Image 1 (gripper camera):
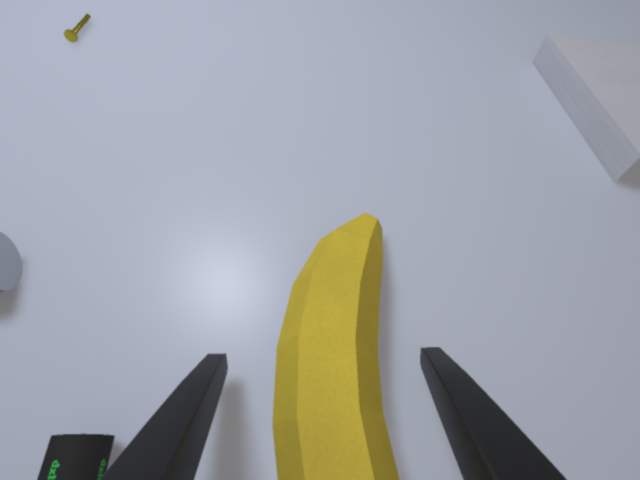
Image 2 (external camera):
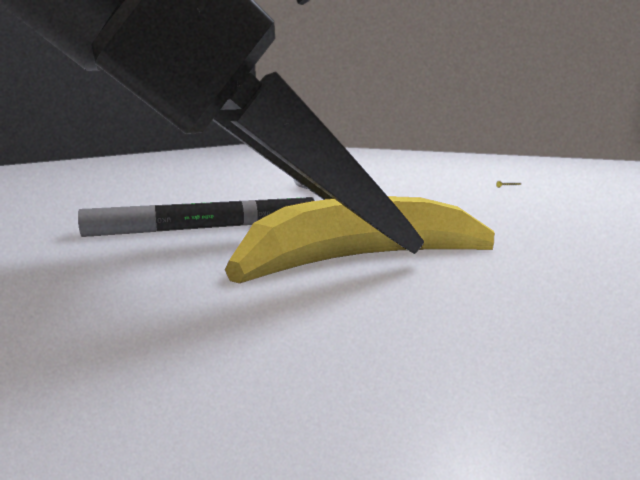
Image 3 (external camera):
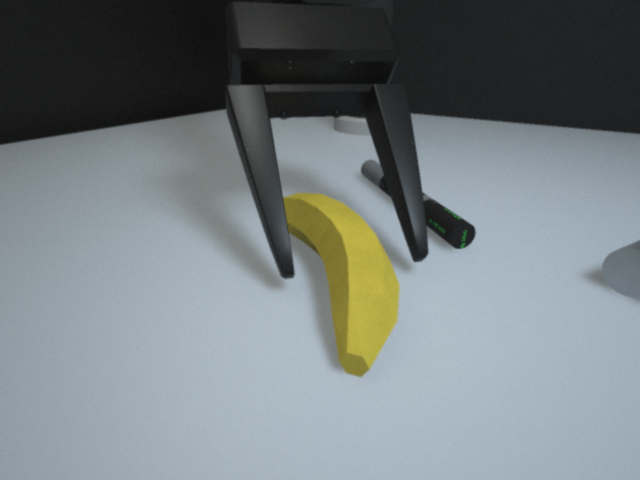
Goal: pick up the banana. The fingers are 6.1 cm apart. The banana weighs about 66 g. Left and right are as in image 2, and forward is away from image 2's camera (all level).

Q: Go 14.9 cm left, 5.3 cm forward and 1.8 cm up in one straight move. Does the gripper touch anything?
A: Yes.
